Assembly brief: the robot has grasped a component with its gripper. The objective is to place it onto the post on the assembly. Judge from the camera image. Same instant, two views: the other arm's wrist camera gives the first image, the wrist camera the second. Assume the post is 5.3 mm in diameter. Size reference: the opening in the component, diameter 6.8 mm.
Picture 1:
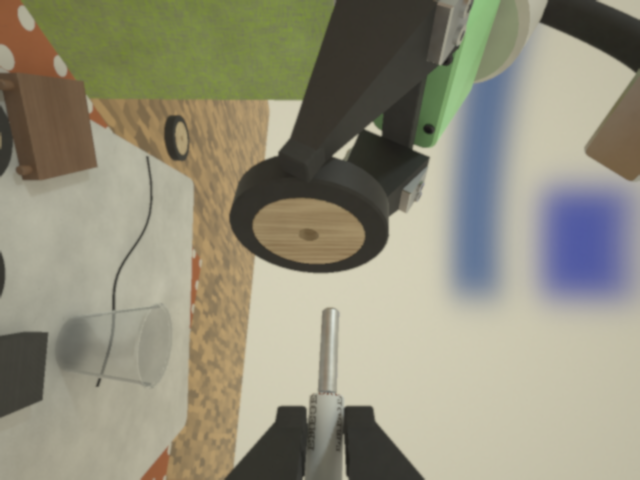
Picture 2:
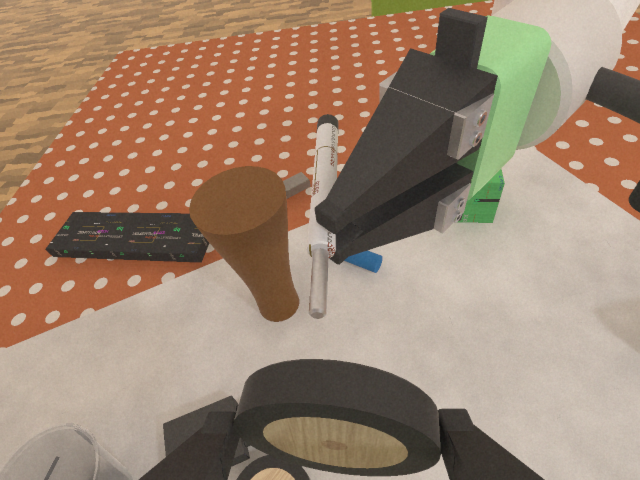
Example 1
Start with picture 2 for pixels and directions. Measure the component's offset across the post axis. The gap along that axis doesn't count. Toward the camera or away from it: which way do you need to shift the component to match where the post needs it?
Toward
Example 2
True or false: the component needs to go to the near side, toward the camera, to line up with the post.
True
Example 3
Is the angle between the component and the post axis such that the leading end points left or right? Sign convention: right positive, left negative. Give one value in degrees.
6
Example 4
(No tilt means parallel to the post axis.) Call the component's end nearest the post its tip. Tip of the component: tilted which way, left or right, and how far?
6° to the right
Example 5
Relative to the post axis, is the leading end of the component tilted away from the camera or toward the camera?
Away
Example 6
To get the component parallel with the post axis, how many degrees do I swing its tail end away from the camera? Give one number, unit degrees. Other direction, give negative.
2
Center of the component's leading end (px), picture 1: (308, 234)
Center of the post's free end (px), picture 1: (330, 309)
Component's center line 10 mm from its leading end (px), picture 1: (311, 210)
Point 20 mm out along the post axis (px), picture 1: (333, 250)
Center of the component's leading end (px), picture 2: (338, 404)
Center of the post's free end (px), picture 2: (317, 315)
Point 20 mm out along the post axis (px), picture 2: (313, 383)
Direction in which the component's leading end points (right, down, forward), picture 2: [0.14, -0.72, 0.68]
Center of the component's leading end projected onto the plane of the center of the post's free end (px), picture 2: (339, 329)
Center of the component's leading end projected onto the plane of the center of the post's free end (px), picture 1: (302, 301)
